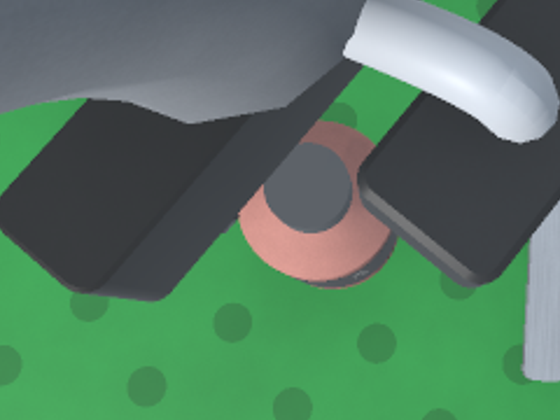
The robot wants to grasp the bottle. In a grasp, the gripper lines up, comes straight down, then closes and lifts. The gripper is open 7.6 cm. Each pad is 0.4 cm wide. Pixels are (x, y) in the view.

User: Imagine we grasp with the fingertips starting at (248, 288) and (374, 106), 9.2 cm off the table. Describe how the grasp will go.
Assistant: It's held firmly, and lifts cleanly.
